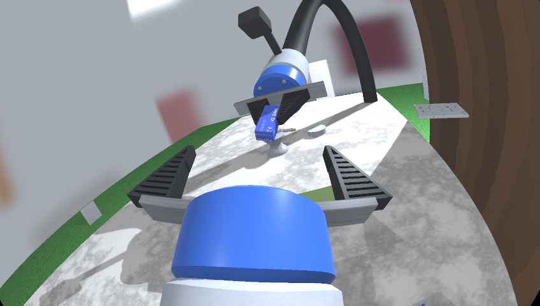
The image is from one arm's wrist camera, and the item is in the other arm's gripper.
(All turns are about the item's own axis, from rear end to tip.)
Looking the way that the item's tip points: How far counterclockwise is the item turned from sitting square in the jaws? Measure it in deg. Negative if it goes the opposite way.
18

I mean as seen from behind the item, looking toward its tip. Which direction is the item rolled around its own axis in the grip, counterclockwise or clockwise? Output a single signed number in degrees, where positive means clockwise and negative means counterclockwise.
-18

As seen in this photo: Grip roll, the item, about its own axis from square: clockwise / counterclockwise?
Clockwise
